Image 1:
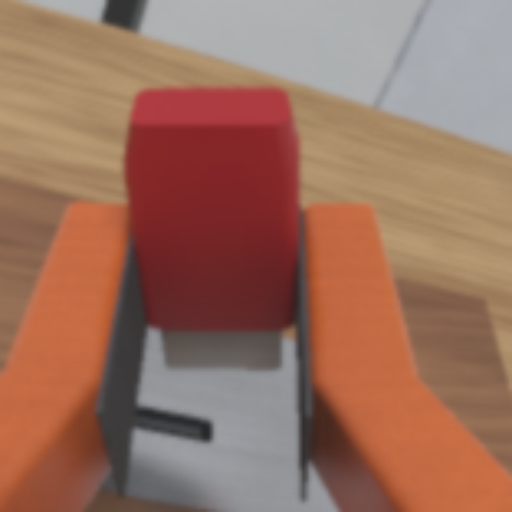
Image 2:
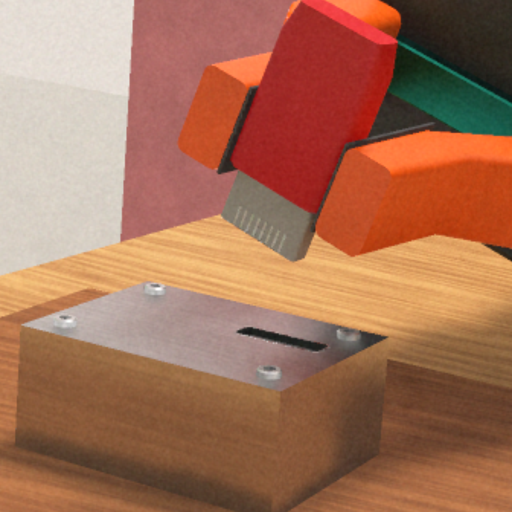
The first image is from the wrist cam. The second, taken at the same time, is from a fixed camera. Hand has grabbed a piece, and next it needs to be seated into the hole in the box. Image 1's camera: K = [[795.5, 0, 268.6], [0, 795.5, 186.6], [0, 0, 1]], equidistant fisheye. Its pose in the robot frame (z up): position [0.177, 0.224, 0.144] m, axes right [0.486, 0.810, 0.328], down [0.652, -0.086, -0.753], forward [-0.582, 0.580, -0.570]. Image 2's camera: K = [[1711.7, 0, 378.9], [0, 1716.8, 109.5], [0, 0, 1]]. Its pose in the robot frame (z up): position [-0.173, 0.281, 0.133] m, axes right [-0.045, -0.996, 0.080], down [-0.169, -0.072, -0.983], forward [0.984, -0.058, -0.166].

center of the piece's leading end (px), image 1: (224, 358)
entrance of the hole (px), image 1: (161, 421)
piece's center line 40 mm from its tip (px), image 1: (211, 127)
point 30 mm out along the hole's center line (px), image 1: (213, 298)
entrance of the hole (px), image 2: (281, 339)
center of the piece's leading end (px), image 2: (262, 237)
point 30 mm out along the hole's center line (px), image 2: (293, 174)
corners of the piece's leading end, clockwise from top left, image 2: (218, 216), (232, 212), (306, 258), (292, 263)
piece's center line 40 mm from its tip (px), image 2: (343, 35)
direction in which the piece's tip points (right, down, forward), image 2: [-0.37, 0.88, 0.30]
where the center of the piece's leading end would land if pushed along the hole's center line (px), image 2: (255, 334)
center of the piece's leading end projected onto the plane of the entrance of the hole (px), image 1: (192, 425)

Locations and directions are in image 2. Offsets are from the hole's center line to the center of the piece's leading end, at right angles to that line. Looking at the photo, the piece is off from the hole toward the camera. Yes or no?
No

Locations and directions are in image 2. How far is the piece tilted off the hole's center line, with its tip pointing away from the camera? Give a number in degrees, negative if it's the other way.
10

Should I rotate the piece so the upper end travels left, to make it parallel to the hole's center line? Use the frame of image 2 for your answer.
yes

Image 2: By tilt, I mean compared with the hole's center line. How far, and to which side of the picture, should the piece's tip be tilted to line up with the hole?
17° to the right

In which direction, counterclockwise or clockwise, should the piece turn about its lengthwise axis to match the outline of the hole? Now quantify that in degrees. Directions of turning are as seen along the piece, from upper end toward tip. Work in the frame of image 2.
counterclockwise, 1°

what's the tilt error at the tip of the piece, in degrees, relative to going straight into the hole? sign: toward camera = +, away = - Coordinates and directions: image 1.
-6°

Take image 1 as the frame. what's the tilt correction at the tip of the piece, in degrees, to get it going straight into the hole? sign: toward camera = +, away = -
+6°

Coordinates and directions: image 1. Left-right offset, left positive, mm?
-4.8 mm

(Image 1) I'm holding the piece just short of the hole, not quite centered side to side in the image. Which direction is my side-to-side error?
Rightward.
